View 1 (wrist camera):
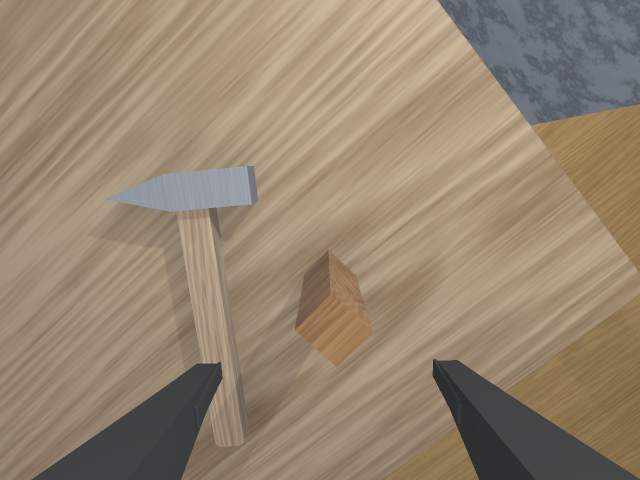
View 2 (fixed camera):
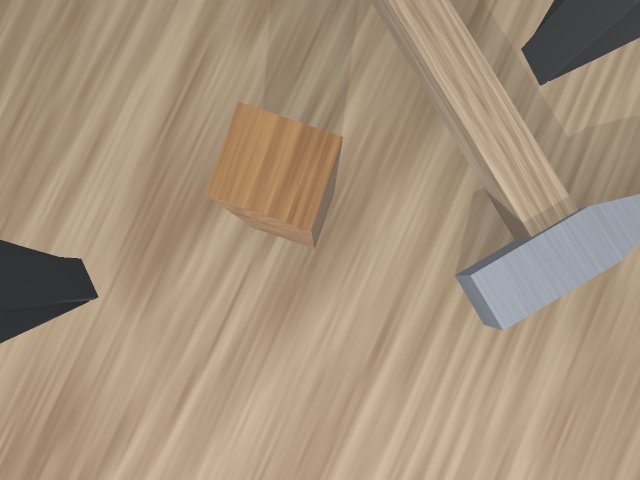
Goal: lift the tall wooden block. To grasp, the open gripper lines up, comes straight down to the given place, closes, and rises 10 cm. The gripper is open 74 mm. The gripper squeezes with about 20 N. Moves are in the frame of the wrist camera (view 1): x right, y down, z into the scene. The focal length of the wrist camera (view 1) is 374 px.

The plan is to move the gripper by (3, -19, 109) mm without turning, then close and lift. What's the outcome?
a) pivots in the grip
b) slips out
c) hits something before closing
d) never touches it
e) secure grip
b
